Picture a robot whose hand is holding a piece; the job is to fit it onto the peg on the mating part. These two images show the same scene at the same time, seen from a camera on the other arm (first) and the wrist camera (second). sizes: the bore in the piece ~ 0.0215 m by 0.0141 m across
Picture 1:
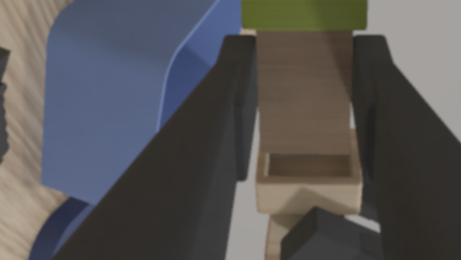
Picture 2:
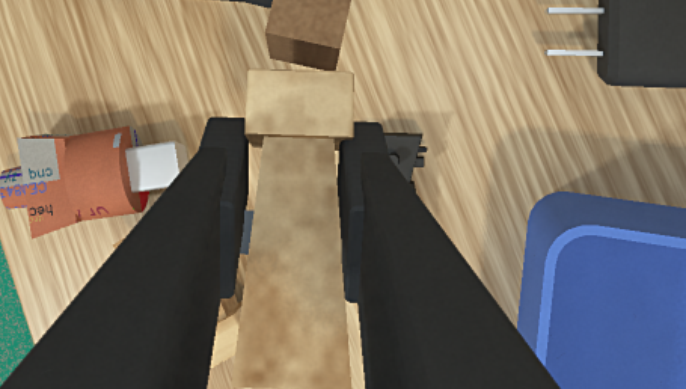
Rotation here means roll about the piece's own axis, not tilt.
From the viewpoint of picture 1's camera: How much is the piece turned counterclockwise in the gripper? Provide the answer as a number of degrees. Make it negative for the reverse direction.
0
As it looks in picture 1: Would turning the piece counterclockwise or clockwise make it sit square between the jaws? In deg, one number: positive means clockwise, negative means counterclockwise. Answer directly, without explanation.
0
